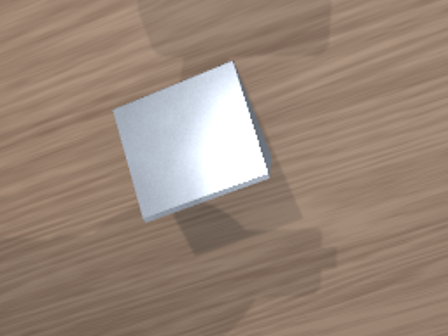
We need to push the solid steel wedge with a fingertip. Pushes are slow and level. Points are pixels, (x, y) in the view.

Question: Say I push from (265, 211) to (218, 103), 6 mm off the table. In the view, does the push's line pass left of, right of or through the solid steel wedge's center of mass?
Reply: Right of it

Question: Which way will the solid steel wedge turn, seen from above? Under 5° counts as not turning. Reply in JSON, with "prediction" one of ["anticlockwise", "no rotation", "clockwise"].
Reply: {"prediction": "anticlockwise"}
